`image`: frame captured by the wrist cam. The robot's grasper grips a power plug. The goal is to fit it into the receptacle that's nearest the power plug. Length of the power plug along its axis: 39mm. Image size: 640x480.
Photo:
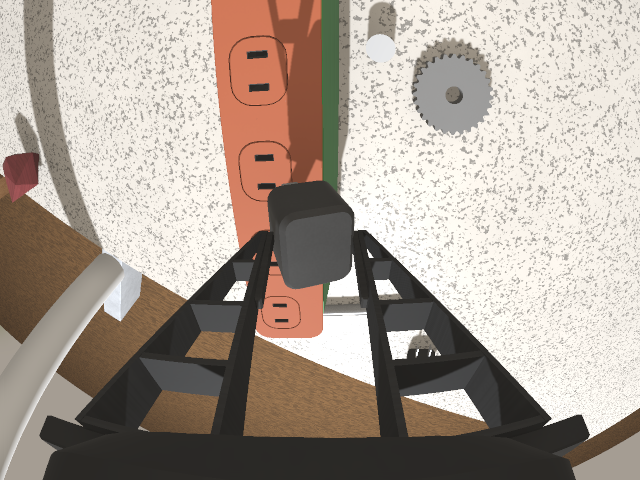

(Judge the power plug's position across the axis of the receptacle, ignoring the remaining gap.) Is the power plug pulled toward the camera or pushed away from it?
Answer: pushed
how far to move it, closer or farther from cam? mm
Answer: closer, 5.7 mm
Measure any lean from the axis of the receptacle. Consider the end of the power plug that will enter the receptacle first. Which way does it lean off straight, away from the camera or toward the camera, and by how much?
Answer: Away from the camera, 6.2°
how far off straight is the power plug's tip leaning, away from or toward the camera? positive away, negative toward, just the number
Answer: +6.2°
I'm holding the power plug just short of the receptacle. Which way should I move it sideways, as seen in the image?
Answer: Left.
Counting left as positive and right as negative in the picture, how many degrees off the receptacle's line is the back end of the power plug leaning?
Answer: -16.3°
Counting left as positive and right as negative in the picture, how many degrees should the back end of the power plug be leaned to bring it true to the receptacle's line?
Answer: 16.3°
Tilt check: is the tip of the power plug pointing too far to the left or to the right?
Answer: left
